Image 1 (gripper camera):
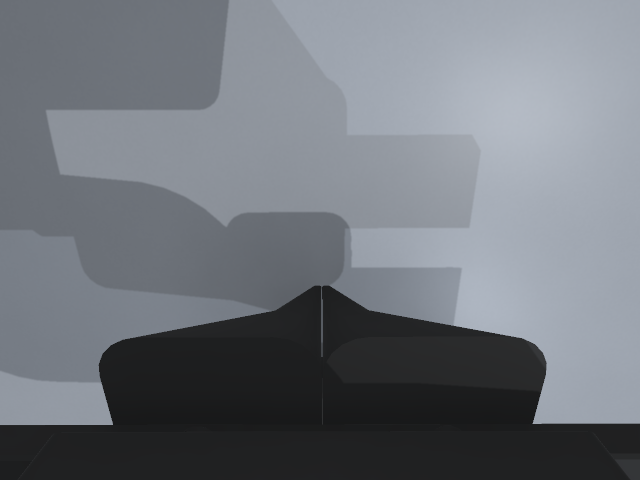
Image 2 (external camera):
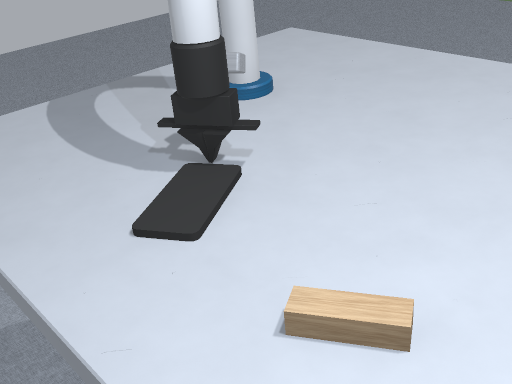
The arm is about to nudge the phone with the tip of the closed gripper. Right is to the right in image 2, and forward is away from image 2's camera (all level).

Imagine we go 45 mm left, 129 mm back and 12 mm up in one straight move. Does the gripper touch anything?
Yes.
